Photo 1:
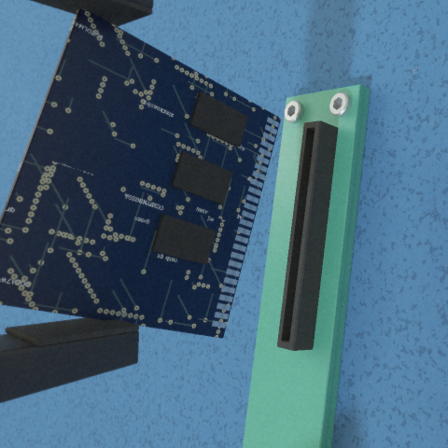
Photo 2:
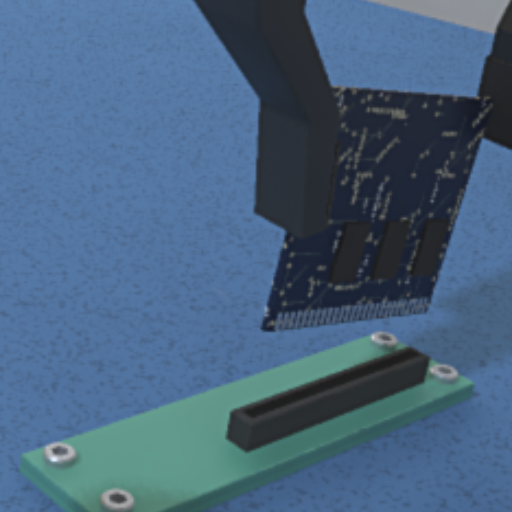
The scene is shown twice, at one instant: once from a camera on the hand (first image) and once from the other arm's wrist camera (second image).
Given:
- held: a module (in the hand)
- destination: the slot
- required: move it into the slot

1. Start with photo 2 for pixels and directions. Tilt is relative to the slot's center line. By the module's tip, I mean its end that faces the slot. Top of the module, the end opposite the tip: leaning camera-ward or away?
Away
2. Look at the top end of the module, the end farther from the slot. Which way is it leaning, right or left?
Right
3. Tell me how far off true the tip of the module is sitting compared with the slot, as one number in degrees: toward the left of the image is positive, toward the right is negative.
3°
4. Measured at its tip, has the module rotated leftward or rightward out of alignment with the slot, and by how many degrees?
Leftward, 3°
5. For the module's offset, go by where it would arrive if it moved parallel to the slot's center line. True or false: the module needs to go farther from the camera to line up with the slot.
False
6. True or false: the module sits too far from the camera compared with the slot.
True
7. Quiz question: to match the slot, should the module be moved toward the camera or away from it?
Toward it
